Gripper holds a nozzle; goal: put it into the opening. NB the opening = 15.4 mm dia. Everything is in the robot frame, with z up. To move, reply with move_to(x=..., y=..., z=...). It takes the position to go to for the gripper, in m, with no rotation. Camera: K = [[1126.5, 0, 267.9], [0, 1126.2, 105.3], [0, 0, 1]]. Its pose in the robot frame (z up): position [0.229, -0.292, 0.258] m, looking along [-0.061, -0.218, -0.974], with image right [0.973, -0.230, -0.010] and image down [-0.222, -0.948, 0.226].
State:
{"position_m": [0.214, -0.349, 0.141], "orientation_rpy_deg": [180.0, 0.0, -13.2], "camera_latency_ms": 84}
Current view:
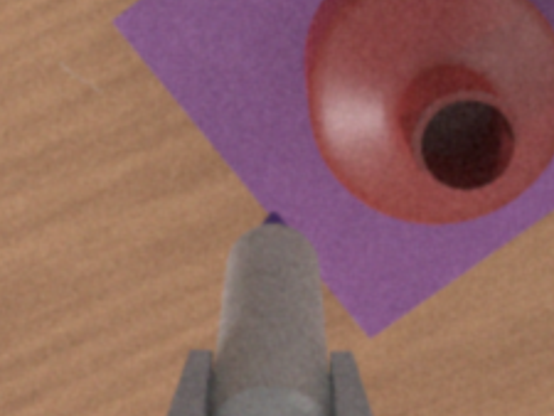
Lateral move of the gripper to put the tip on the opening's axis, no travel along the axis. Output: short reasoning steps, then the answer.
Now at [0.214, -0.349, 0.141]
Move by [0.033, 0.004, 0.000]
x: 0.214 + 0.033 = 0.247
y: -0.349 + 0.004 = -0.345
z: 0.141 + 0.000 = 0.141
So: move_to(x=0.247, y=-0.345, z=0.141)
